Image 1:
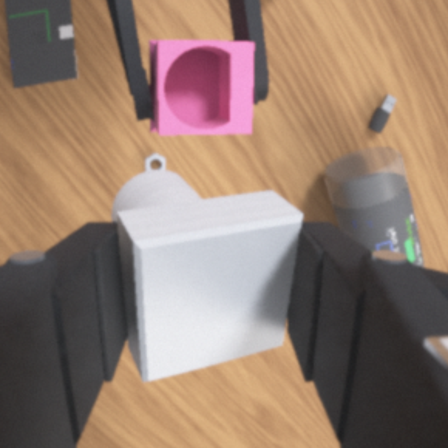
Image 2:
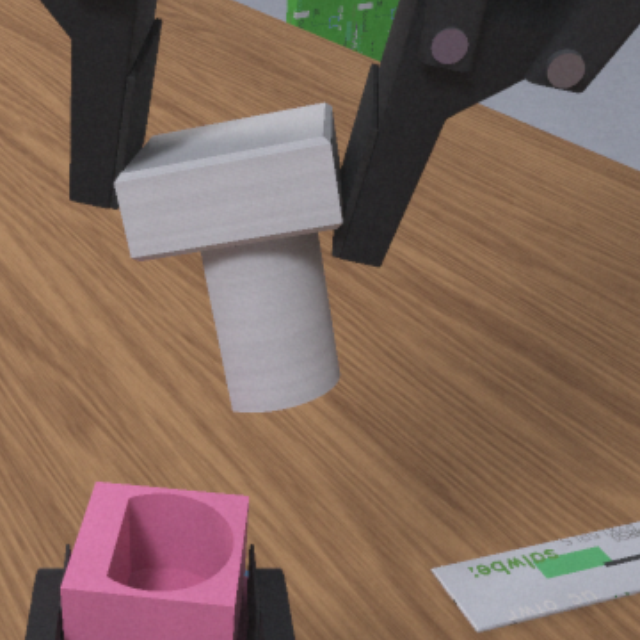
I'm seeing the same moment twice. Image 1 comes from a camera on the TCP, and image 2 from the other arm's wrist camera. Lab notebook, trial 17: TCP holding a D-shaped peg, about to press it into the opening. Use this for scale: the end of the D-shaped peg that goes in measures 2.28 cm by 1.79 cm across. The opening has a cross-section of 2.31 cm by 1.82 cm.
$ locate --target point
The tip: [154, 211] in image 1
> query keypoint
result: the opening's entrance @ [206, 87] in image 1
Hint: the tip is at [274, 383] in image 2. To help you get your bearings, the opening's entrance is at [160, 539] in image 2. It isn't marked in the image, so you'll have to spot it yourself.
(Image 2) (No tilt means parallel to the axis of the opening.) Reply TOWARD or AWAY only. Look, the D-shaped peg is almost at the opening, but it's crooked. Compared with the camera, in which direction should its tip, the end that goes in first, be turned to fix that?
AWAY

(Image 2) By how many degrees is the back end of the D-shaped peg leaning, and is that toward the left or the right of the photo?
13°, toward the left.

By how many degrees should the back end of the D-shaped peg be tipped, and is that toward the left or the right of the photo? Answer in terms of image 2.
13°, toward the right.

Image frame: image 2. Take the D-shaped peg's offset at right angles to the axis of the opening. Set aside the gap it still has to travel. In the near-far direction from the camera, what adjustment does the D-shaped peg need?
Move it nearer the camera.

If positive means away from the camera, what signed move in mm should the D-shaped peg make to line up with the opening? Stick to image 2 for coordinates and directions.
-29.8 mm

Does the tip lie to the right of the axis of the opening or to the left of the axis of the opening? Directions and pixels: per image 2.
Right

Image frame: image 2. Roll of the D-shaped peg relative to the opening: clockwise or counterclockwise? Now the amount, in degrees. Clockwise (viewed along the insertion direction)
Counterclockwise, 1°
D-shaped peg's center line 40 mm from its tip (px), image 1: [216, 296]
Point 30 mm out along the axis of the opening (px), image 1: [230, 92]
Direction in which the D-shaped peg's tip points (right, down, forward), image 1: [-0.39, -0.48, 0.78]
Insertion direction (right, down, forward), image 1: [-0.17, -0.38, 0.91]
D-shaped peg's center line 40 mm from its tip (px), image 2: [232, 154]
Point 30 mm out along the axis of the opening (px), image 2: [159, 376]
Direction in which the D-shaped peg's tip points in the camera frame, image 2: [0.21, 0.90, 0.39]
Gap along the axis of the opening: 10.7 mm
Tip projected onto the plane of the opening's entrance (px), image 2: [270, 433]
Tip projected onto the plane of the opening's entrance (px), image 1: [152, 200]
